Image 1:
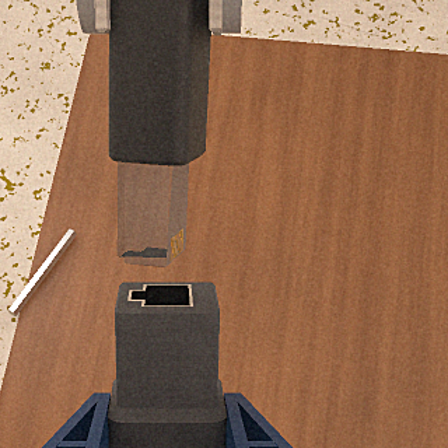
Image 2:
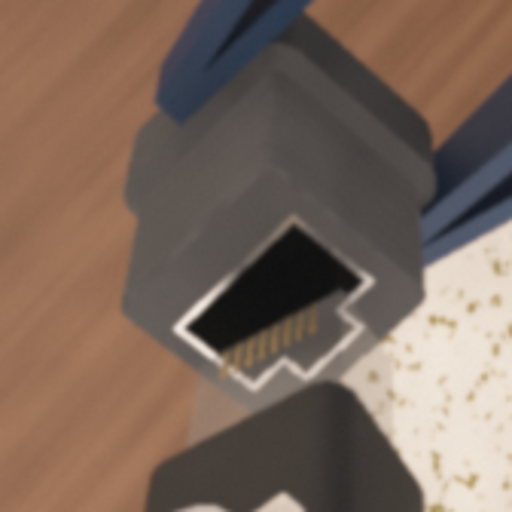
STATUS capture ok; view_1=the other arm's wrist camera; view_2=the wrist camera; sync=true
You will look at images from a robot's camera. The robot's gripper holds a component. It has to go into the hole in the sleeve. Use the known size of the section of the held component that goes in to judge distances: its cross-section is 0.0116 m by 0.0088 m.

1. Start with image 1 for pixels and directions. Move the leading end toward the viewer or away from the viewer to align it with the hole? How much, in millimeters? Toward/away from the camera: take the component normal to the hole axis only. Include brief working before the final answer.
Image 1: leading end at [155, 256], hole at [167, 295]
Image 2: leading end at [295, 361], hole at [273, 304]
Let g be the gap along the axis, d the offset away from image 1's camera, and s the offset to the right in image 1
s ≈ -1.8 mm
In image 1 it looks 5.9 mm out along the axis: 0.96 g + 0.28 d = 5.9
In image 2 it looks 1.8 mm across the axis (right is positive): -0.63 d - 0.78 s = 1.8
Solving: g = 6.3 mm, d = -0.6 mm
Final answer: 0.6 mm away
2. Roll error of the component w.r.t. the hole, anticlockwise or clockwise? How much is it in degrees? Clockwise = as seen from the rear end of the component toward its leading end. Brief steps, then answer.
Across its leading end, its midline runs from [128, 254] to [183, 259]
Matched to the hole, that would run from [127, 256] to [184, 257]
So it's rolled about 15° clockwise
Final answer: 15° clockwise
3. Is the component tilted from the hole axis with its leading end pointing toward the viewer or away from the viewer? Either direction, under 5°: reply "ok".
ok
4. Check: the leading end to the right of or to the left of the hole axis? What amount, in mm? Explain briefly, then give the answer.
Leading end at [155, 256], hole at [167, 295]
Gap along the axis ≈ 6.3 mm
Pushed straight in, it lands at [156, 296]
Its miss has a component of 11.2 px to the left
Scale that way ≈ 6.3 px/mm
Offset = 11.2 / 6.3 = 1.8 mm
Final answer: 1.8 mm left
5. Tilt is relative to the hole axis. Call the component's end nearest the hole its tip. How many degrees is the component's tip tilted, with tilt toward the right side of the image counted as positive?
-2°
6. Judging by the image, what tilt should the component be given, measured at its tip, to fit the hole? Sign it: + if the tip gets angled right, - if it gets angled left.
2°
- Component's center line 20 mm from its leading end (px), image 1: [159, 121]
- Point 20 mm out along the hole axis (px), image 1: [167, 165]
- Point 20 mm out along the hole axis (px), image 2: [263, 469]
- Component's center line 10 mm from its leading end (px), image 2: [290, 441]
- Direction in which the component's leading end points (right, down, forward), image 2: [-0.01, -0.49, 0.87]
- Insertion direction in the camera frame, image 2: [-0.02, -0.52, 0.85]
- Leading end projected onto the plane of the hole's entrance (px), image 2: [297, 313]
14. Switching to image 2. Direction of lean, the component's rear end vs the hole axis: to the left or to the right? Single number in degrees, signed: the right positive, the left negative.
-1
